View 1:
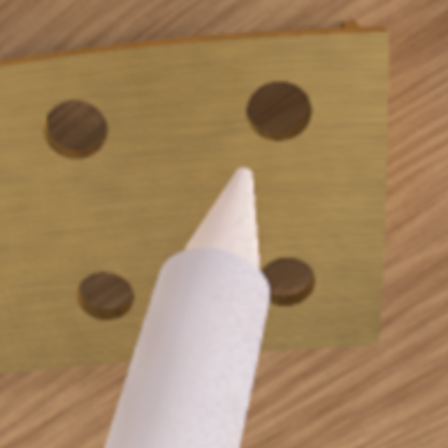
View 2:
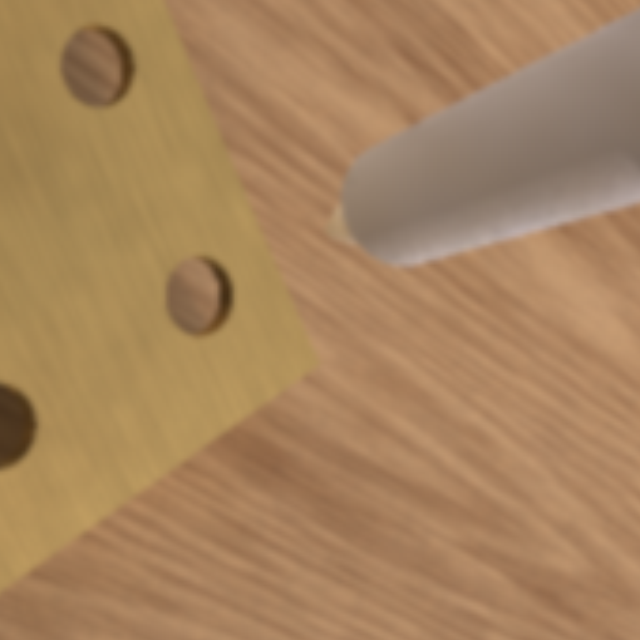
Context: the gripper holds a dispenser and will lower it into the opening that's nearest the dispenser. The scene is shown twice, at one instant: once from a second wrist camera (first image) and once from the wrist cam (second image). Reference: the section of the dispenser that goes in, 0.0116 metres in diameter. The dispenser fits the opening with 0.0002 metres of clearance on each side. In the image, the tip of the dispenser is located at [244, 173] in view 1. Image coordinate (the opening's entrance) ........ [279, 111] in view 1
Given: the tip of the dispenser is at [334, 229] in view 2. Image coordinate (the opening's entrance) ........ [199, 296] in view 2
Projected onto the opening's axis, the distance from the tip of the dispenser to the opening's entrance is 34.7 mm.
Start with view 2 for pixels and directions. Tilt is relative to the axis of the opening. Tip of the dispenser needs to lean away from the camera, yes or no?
No

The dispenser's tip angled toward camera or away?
away

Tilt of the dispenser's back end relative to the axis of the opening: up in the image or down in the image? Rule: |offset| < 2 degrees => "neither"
up

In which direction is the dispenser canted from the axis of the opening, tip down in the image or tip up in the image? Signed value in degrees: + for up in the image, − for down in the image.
-5.7

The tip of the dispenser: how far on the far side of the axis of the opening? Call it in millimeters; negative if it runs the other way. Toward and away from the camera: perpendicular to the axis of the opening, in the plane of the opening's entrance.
-0.4
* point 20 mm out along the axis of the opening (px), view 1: [290, 154]
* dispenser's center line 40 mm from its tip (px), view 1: [187, 390]
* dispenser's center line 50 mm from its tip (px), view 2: [500, 163]
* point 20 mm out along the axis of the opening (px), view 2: [273, 298]
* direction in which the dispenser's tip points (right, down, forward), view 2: [-0.44, 0.10, 0.89]
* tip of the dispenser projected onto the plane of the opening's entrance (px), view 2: [197, 235]
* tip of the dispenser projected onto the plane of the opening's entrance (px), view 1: [232, 95]
